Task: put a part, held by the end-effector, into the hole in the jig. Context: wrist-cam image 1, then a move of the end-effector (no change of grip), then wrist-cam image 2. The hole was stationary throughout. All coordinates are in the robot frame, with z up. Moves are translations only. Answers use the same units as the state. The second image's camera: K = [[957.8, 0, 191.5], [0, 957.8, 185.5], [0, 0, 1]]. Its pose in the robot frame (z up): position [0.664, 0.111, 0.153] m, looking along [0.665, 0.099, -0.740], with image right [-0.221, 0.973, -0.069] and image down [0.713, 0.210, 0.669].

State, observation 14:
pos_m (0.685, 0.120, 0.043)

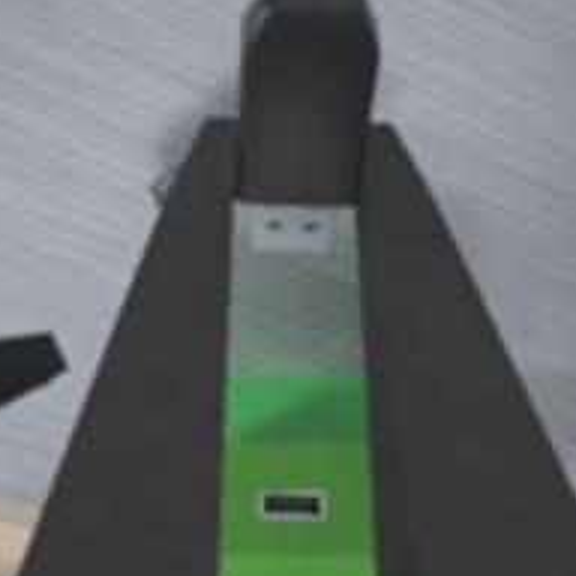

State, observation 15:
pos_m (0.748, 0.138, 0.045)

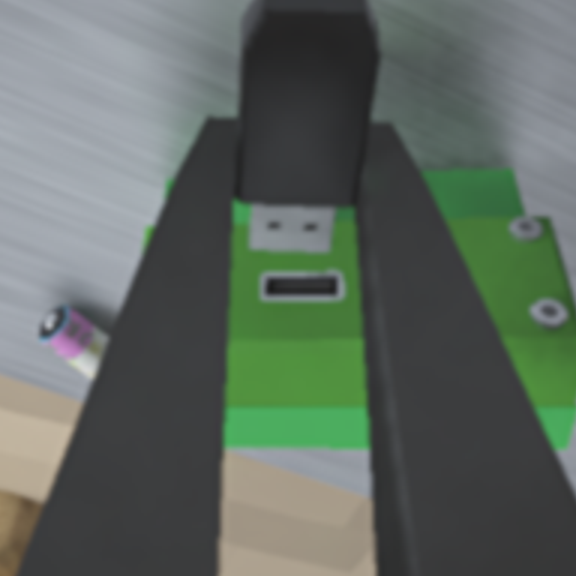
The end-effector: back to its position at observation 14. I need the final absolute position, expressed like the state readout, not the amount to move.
(0.685, 0.120, 0.043)

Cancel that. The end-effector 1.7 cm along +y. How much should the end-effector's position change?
(0.000, 0.017, 0.000)
